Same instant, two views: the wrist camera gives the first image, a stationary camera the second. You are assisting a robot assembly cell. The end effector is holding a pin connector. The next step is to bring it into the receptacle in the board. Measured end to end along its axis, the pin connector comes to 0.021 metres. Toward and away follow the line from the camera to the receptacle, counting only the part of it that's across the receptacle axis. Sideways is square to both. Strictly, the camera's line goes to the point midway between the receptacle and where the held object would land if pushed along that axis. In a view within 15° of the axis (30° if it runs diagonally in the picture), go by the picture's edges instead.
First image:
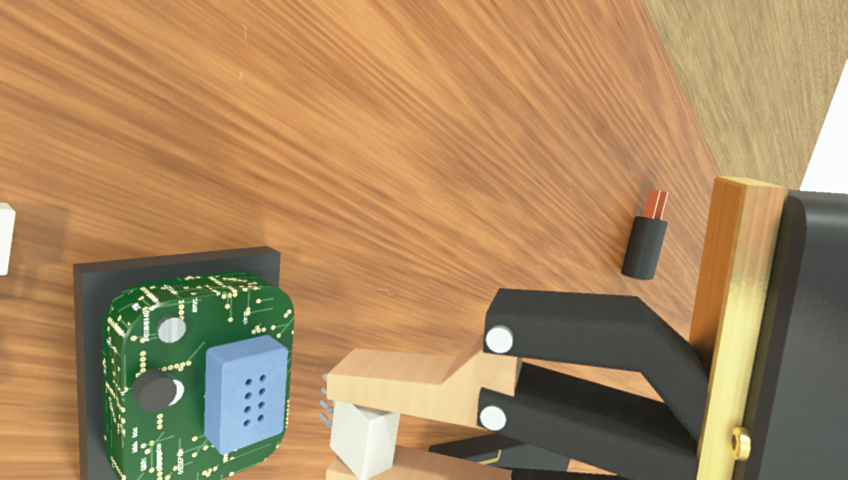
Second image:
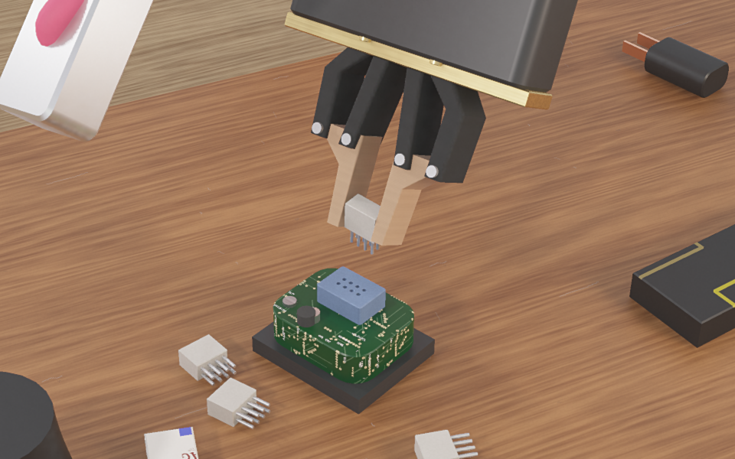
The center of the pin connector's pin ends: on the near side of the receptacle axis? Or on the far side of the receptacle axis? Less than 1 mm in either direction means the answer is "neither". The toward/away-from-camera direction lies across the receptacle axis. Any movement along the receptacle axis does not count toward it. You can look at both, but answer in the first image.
far side
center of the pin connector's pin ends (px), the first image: [329, 393]
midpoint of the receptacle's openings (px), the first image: [255, 400]
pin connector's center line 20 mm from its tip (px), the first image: [380, 443]
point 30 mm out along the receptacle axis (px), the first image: [329, 468]
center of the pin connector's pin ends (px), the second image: [364, 245]
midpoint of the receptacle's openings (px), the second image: [351, 286]
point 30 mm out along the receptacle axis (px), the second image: [351, 226]
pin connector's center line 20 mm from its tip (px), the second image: [366, 207]
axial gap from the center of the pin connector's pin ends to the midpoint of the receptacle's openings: 12 mm
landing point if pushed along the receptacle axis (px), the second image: [364, 268]
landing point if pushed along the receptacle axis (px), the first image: [302, 372]
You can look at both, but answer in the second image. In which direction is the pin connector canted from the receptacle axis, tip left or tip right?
left
